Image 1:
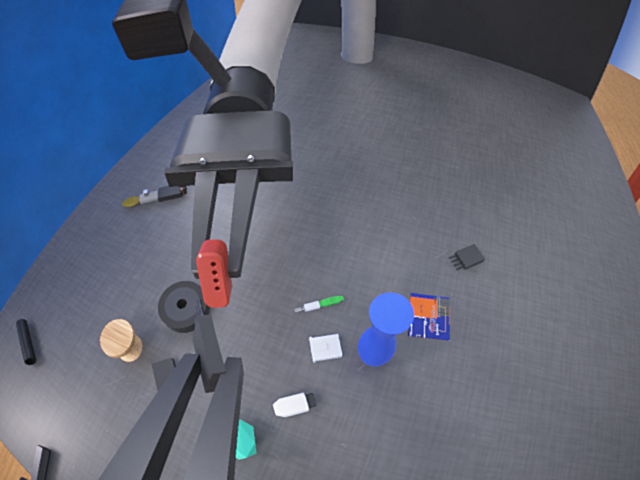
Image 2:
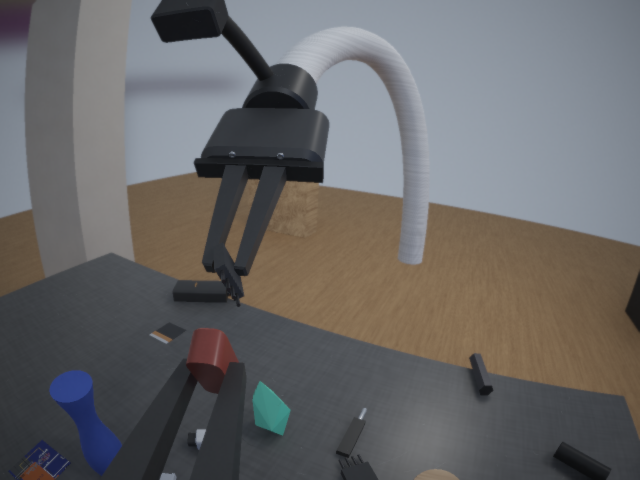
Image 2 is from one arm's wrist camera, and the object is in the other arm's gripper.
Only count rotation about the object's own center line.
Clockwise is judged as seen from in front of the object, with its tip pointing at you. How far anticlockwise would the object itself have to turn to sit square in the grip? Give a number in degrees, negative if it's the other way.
-24
